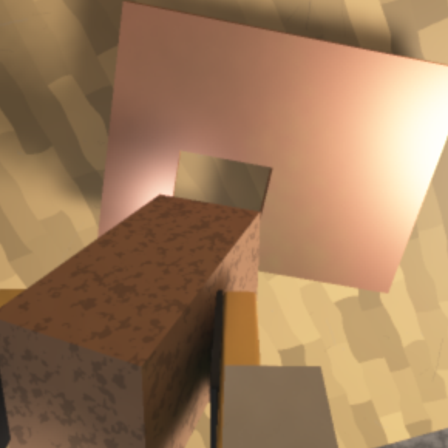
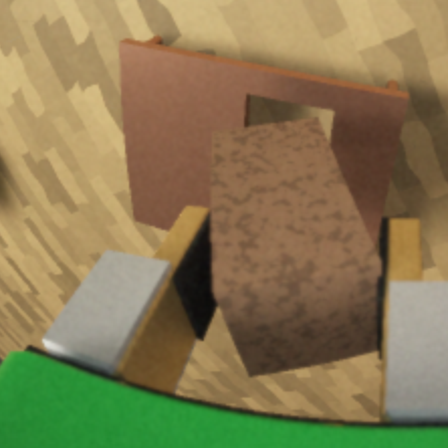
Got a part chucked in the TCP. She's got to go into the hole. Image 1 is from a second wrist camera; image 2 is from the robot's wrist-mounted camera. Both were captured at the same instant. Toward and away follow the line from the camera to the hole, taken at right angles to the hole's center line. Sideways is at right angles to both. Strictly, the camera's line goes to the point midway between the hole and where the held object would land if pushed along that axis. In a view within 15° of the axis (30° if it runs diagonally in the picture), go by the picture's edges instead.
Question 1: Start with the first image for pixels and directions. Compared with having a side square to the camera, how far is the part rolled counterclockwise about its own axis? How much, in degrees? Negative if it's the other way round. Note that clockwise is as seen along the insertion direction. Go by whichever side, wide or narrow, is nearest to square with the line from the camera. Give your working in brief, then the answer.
Across its tip, its midline runs from (161, 241) to (258, 262)
Square to the camera, that would run from (168, 216) to (248, 288)
So it's rolled about 35° counterclockwise
So: 35
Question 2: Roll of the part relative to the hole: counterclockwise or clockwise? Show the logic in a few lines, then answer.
Across its tip, its midline runs from (161, 241) to (258, 262)
Matched to the hole, that would run from (161, 232) to (257, 271)
So it's rolled about 11° counterclockwise
So: Counterclockwise
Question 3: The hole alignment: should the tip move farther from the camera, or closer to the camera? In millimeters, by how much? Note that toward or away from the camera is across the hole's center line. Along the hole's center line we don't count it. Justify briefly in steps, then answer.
The first image: tip at (207, 251), hole at (218, 200)
The second image: tip at (271, 168), hole at (285, 141)
Let g be the gap along the axis, d the offset away from the first image's camera, and s the offset to the right in the first image
s ≈ -1.8 mm
In the first image it looks 16.5 mm out along the axis: 0.46 g + 0.89 d + 0.01 s = 16.5
In the second image it looks 10.3 mm out along the axis: 0.53 g - 0.78 d + 0.33 s = 10.3
Solving: g = 27.2 mm, d = 4.5 mm
So: Closer, 4.5 mm
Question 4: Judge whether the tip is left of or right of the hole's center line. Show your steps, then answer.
Tip at (207, 251), hole at (218, 200)
Gap along the axis ≈ 27.4 mm
Pushed straight in, it lands at (212, 210)
Its miss has a component of 4.8 px left
Scale that way ≈ 2.62 px/mm
Offset = 4.8 / 2.62 = 1.8 mm
So: Left
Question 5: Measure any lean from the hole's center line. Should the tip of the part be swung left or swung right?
It should be swung left.
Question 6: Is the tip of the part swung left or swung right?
It's swung right.
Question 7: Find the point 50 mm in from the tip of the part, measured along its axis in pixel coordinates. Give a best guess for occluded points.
(116, 357)
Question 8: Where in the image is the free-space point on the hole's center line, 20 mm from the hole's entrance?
(215, 228)
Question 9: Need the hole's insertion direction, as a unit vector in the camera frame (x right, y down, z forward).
[0.01, -0.33, 0.94]
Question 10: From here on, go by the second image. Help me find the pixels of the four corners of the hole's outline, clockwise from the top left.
(246, 93), (334, 110), (323, 186), (242, 169)
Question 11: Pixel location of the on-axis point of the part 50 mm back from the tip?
(295, 278)
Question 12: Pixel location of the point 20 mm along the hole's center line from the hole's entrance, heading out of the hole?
(272, 168)
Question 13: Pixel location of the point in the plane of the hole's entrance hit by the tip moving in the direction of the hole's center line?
(289, 132)
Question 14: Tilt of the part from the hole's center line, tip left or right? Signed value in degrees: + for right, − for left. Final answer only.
-20
